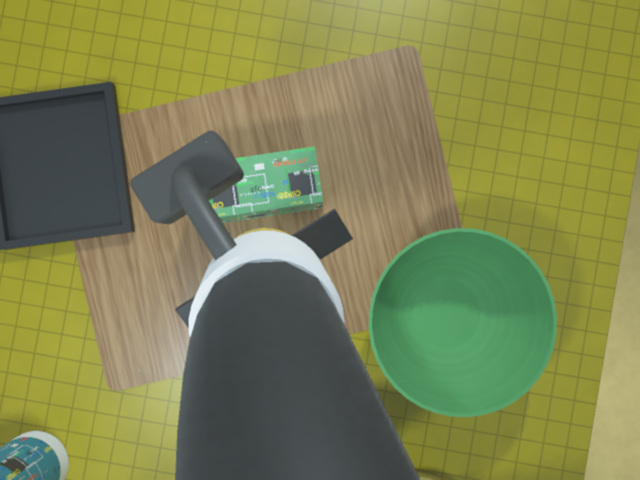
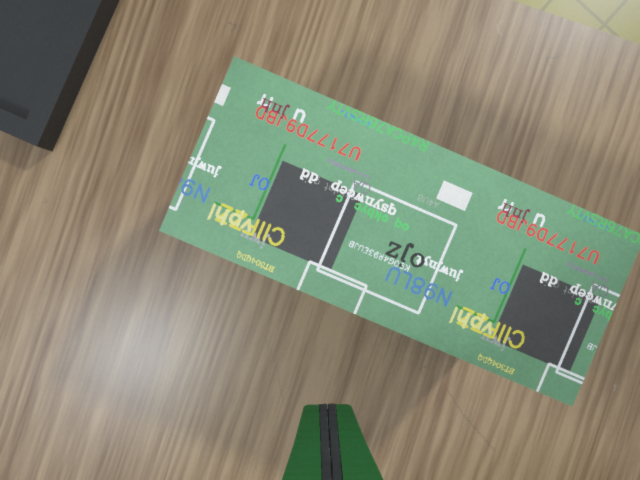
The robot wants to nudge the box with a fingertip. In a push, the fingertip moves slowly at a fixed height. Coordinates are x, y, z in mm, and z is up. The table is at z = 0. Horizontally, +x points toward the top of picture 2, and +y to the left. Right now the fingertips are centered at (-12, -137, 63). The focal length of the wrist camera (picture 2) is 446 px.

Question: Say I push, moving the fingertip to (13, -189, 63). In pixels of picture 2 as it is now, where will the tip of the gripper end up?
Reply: (516, 319)

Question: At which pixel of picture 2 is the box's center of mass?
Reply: (383, 234)

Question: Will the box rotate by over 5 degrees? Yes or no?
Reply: Yes
